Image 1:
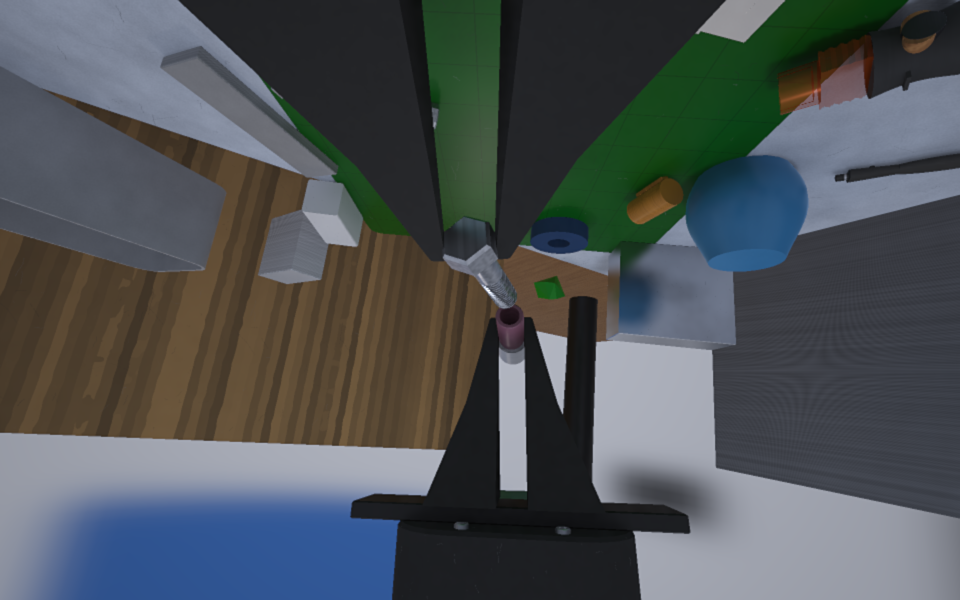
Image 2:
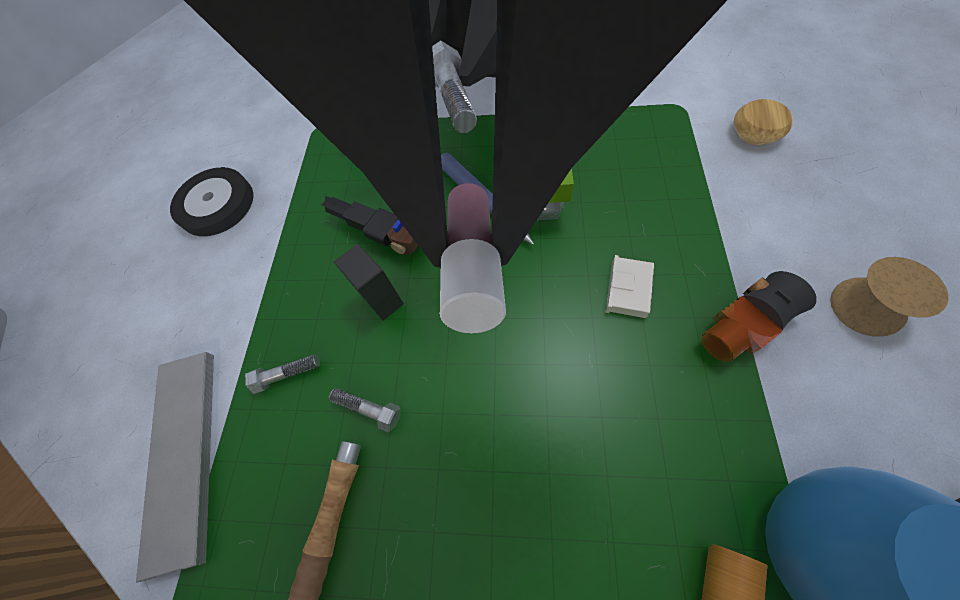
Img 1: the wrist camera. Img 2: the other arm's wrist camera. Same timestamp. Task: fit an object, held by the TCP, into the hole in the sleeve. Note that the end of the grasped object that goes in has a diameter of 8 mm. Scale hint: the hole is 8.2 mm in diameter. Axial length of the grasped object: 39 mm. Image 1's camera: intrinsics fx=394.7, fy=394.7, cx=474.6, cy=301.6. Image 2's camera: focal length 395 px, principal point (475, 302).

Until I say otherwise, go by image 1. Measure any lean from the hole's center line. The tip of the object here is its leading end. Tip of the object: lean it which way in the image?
Left

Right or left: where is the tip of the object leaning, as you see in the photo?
right

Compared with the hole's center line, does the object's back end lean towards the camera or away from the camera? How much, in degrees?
Towards, 5 deg

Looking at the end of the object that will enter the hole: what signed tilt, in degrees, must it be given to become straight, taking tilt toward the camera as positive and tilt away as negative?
5°

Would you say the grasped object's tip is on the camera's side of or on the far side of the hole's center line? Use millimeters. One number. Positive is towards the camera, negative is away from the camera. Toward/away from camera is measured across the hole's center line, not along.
+7

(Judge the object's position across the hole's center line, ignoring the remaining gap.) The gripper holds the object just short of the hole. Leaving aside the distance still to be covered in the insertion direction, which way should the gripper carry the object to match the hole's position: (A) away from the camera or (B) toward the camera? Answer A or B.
A

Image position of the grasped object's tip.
(506, 297)

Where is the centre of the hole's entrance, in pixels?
(509, 315)

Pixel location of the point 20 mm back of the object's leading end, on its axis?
(488, 272)

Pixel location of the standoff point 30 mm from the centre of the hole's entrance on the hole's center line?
(505, 277)

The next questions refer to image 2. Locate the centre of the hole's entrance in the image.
(468, 199)

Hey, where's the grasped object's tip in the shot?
(465, 122)

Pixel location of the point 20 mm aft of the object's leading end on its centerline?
(451, 89)

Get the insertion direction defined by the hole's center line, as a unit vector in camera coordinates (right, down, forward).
[0.04, 0.78, -0.63]

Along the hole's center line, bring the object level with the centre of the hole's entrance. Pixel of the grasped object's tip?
(467, 176)

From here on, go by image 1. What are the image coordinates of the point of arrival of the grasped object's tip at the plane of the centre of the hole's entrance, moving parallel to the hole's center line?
(509, 332)
